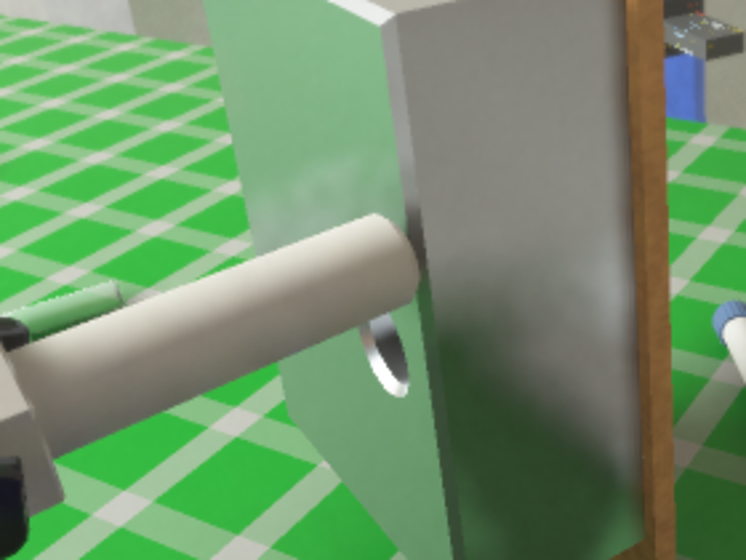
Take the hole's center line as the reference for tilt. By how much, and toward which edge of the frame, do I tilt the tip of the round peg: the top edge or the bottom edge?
3.1° toward the bottom edge
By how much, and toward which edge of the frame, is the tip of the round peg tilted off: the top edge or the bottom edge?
3.1° toward the top edge
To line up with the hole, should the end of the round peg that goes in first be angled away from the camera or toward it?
toward
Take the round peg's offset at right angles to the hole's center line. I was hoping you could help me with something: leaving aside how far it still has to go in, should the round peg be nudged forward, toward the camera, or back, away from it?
back
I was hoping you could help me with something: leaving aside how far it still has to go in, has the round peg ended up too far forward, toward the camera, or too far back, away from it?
forward
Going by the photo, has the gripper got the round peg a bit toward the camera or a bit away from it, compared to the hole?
A bit toward the camera, 25.4 mm.
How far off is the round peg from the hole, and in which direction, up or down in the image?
11.5 mm up
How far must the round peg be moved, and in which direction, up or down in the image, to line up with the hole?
11.5 mm down
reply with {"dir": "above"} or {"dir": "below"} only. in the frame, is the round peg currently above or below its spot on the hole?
{"dir": "above"}
